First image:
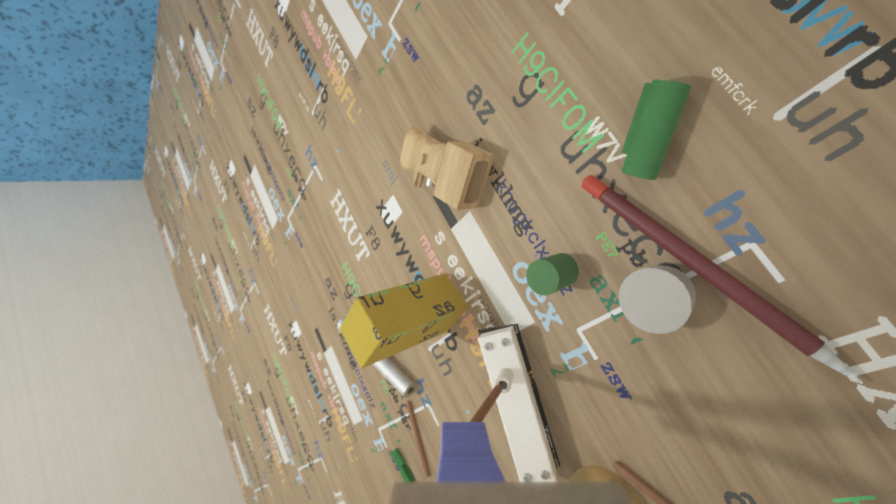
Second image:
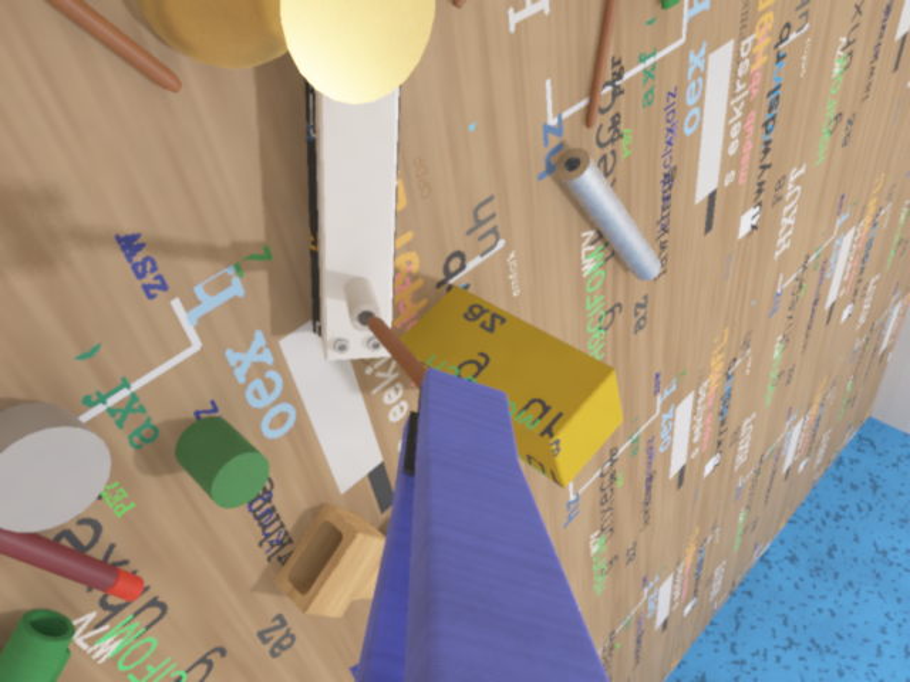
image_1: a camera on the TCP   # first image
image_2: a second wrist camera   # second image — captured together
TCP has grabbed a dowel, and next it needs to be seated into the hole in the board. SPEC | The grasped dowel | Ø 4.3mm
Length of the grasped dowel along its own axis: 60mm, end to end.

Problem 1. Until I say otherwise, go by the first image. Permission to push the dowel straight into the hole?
Not yet. Tilt the dowel's tail end 7.4° to the right and 10.6° nearer to the camera, pivoting on its tip. Shift the dowel 0.12 cm to the right and 0.09 cm nearer to the camera. Then guide it straight in.
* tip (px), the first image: (499, 386)
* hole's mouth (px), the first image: (502, 385)
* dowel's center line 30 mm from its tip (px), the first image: (479, 417)
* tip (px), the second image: (372, 320)
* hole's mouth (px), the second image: (366, 318)
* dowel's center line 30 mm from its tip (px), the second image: (418, 374)
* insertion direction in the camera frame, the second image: [-0.23, -0.51, 0.83]
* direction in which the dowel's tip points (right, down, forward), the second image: [-0.43, -0.42, 0.80]
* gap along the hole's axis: 0.11 cm
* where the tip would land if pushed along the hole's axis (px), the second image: (372, 318)
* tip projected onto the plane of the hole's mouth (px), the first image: (500, 386)
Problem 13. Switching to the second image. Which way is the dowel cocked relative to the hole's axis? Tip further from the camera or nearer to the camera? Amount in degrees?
further, 1.1°
